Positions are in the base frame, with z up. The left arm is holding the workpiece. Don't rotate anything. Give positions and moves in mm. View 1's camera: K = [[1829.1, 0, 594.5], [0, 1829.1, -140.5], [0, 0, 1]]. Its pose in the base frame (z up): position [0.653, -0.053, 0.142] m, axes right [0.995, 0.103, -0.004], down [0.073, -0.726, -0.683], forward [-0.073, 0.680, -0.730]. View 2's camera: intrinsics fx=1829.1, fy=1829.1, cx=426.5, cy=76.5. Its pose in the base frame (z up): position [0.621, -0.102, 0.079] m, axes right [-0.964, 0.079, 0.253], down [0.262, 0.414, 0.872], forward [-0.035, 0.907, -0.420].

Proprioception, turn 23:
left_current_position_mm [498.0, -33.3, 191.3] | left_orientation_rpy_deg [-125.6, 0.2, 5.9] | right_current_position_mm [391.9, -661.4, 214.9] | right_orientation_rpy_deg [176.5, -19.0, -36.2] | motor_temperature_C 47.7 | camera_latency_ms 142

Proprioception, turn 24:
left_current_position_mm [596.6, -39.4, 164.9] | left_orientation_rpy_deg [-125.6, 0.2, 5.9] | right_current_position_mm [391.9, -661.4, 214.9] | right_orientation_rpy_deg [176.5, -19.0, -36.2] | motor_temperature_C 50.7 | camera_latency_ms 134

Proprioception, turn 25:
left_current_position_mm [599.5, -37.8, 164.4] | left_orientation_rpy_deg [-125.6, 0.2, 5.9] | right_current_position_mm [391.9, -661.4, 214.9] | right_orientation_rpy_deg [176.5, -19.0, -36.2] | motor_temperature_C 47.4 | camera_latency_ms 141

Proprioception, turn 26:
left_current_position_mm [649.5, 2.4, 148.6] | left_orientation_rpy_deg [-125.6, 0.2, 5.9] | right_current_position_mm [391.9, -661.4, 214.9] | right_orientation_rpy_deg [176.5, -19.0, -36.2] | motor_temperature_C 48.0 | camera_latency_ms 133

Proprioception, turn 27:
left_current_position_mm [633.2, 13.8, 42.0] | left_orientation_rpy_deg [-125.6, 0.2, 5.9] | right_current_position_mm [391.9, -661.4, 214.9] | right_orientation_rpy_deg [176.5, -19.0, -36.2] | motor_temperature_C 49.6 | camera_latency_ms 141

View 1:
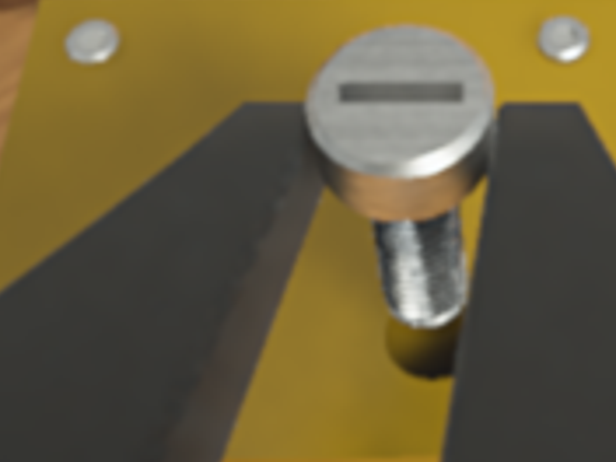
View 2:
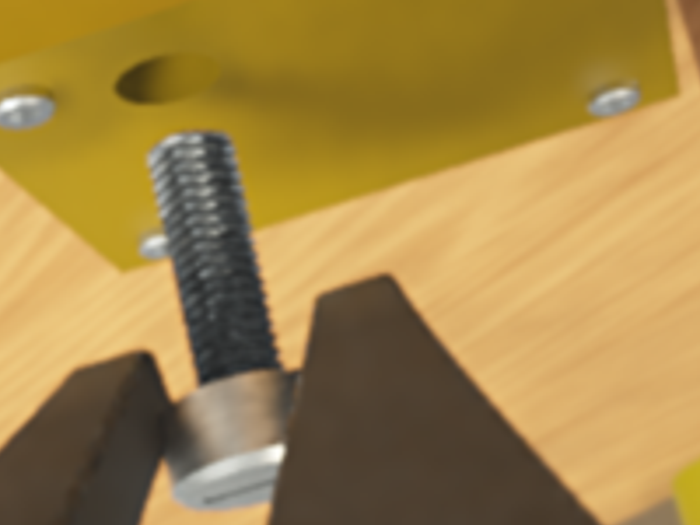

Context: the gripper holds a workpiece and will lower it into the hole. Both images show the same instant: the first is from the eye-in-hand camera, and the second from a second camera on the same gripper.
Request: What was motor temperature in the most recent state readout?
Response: 49.6 C

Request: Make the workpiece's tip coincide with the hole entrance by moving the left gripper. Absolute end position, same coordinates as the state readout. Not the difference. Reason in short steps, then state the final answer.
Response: Now at [633.2, 13.8, 42.0]
Move by [0.4, -0.5, -5.2]
x: 633.2 + 0.4 = 633.6
y: 13.8 - 0.5 = 13.3
z: 42.0 - 5.2 = 36.8
Answer: [633.6, 13.3, 36.8]
